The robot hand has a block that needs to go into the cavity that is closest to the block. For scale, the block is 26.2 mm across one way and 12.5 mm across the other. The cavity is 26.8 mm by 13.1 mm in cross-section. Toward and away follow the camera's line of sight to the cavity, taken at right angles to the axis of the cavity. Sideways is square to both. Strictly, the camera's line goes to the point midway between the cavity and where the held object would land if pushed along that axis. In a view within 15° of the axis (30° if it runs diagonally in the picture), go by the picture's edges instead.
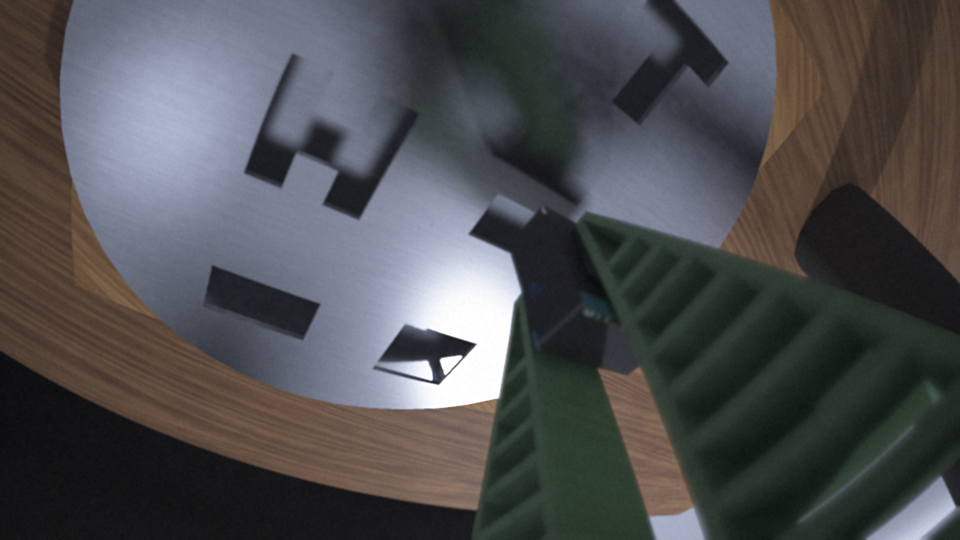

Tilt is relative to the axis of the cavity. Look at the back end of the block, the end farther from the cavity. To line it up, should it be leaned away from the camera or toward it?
Toward it

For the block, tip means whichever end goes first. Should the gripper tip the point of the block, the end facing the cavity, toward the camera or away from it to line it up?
Away from it

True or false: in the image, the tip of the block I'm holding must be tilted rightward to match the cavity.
False

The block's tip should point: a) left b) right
a

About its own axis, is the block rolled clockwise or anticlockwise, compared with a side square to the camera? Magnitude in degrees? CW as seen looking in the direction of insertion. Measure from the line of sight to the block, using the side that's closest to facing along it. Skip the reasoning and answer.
Anticlockwise, 30°

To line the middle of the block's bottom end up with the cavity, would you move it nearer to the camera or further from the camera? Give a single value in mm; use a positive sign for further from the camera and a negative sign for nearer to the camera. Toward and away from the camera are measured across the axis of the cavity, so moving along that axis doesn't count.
+1

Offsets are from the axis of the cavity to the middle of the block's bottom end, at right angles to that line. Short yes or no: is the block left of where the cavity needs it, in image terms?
No

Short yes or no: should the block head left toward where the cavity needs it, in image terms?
Yes

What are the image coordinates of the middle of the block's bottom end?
[567, 245]

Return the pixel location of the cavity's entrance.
[526, 235]

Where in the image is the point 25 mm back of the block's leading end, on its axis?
[602, 330]

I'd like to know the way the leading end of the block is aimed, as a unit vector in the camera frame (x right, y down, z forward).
[-0.14, -0.70, 0.70]

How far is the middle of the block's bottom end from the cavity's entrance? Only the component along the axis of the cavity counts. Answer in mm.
10 mm

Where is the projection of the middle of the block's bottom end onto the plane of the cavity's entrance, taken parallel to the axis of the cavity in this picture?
[554, 220]

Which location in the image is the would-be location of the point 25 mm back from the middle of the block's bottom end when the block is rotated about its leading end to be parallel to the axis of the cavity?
[607, 325]

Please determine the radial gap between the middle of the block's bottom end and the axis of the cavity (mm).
8 mm
